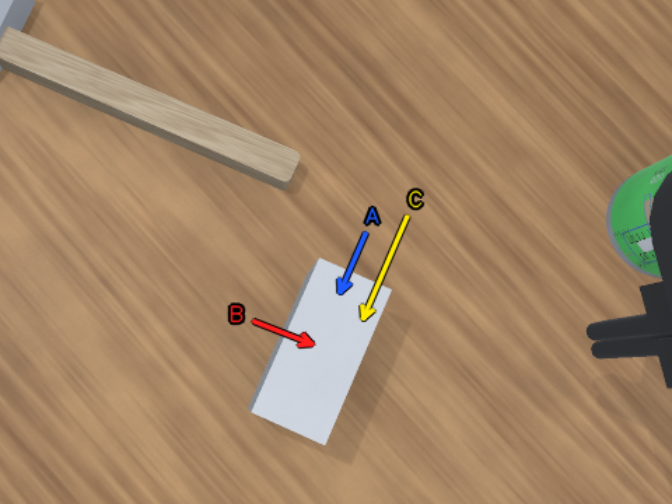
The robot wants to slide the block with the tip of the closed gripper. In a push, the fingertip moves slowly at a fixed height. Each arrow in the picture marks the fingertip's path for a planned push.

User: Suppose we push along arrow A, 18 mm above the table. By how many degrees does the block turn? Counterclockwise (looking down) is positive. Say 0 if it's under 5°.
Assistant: 0
